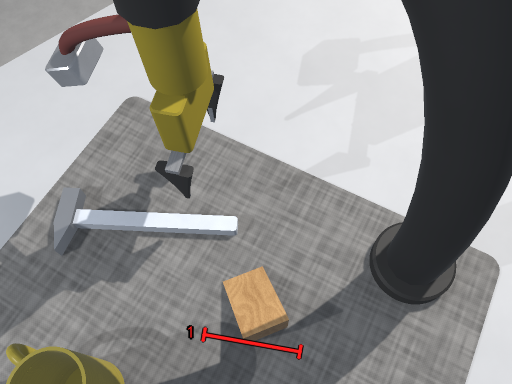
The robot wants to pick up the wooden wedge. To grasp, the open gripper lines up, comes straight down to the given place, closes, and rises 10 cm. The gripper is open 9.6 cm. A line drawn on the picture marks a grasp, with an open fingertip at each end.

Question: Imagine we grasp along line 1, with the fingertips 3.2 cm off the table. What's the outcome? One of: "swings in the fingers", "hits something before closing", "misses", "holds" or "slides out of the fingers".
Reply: slides out of the fingers
